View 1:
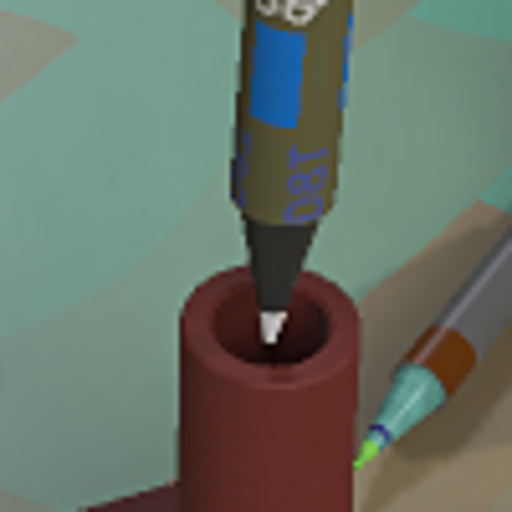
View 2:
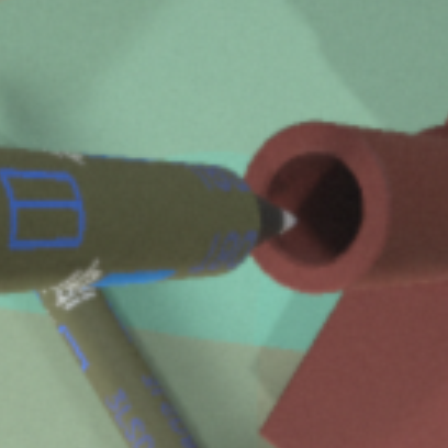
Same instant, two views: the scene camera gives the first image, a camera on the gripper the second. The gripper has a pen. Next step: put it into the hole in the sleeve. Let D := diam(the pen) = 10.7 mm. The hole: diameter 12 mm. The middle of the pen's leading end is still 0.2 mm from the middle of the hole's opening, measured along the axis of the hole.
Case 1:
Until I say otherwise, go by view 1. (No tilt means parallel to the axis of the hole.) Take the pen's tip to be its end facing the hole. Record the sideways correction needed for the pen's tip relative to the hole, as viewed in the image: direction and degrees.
Right, 2°
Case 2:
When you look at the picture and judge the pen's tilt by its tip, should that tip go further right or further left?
The tip should go further right.
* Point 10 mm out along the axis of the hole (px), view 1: (273, 251)
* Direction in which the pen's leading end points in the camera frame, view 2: [0.39, 0.00, 0.92]
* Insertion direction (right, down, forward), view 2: [0.46, 0.00, 0.89]
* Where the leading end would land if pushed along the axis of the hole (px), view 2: (291, 220)
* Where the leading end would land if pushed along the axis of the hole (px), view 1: (269, 341)
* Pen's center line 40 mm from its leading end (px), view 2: (94, 220)
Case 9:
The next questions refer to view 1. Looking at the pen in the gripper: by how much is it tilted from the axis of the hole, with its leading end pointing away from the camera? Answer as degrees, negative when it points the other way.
-4
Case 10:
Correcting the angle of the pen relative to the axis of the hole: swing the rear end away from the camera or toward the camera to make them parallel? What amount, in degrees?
Toward, 4°
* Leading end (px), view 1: (269, 340)
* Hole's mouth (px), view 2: (311, 207)
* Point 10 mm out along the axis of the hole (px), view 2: (266, 206)
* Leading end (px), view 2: (290, 220)
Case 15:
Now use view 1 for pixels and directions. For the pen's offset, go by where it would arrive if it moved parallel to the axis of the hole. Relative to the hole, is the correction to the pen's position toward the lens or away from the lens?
Away from the lens
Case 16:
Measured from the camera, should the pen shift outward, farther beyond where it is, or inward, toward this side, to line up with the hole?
Outward
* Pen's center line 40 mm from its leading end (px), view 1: (296, 27)
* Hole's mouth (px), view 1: (270, 322)
